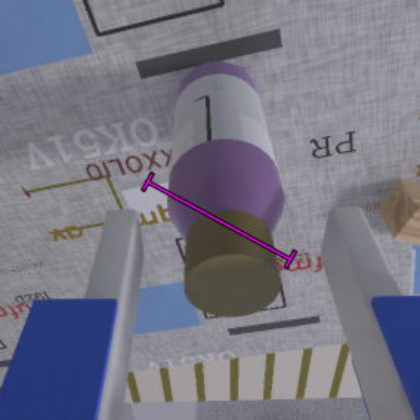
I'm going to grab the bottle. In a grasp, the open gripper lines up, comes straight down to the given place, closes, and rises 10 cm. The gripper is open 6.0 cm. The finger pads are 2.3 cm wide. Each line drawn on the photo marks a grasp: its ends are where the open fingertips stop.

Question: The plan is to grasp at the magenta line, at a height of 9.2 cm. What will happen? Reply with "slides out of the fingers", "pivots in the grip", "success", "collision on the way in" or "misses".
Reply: success
